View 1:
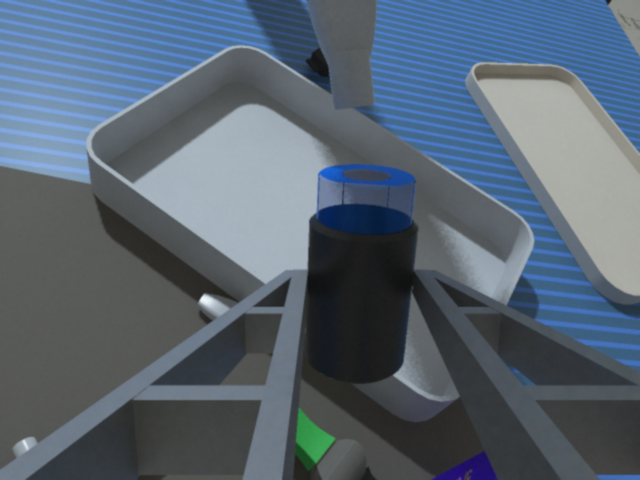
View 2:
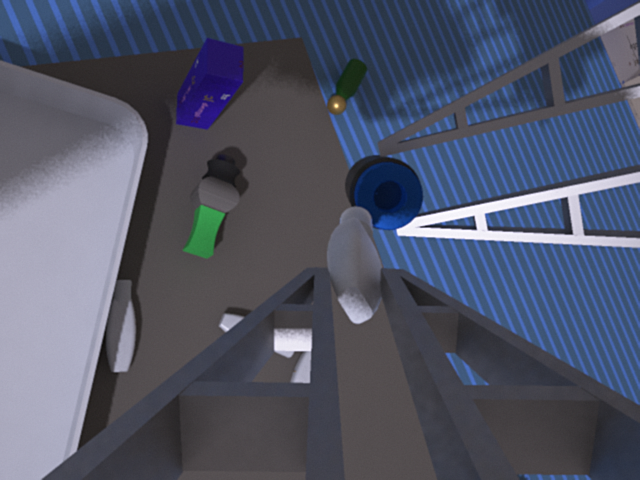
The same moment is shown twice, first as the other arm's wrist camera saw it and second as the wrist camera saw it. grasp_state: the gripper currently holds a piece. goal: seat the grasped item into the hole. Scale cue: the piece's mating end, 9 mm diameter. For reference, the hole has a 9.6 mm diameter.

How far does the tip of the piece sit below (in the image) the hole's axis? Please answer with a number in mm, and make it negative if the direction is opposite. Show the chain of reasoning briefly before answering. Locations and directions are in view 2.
Tip at (355, 221), hole at (389, 197)
Gap along the axis ≈ 12.0 mm
Pushed straight in, it lands at (353, 215)
Its miss has a component of 18.2 px down in the image
Scale that way ≈ 3.32 px/mm
Offset = 18.2 / 3.32 = 5.5 mm
So: 5.5
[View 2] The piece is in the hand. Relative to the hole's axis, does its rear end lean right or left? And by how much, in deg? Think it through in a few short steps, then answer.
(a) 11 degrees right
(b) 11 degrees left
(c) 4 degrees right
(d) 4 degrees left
Tip at (355, 221)
30 mm back along its center line: (355, 266)
If it were straight, that would be at (364, 241)
The difference has a component of 8.7 px left
At about 4.44 px/mm, that's 8.7 / 4.44 = 2.0 mm
Its rear end leans asin(2.0 / 30) = 4° that way, so its tip points right
So: d
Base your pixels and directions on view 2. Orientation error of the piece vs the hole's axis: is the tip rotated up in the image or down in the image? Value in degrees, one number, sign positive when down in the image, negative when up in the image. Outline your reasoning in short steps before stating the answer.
Tip at (355, 221)
30 mm back along its center line: (355, 266)
If it were straight, that would be at (364, 241)
The difference has a component of 25.5 px down in the image
At about 4.35 px/mm, that's 25.5 / 4.35 = 5.9 mm
Its rear end leans asin(5.9 / 30) = 11° that way, so its tip points up in the image
So: -11
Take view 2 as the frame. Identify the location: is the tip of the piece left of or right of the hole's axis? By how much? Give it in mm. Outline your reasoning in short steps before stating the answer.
Tip at (355, 221), hole at (389, 197)
Gap along the axis ≈ 12.0 mm
Pushed straight in, it lands at (353, 215)
Its miss has a component of 36.4 px left
Scale that way ≈ 3.33 px/mm
Offset = 36.4 / 3.33 = 10.9 mm
So: 10.9 mm left
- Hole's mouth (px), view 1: (367, 174)
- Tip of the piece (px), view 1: (354, 107)
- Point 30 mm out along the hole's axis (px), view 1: (378, 16)
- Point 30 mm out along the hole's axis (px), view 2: (405, 209)
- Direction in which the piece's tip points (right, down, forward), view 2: [0.06, -0.37, 0.93]
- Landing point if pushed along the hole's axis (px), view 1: (351, 161)
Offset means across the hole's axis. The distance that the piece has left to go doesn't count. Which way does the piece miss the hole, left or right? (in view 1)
left
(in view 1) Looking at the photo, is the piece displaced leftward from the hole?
Yes
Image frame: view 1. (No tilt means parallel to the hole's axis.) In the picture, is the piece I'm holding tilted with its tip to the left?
No
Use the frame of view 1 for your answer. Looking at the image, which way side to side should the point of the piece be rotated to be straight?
Left
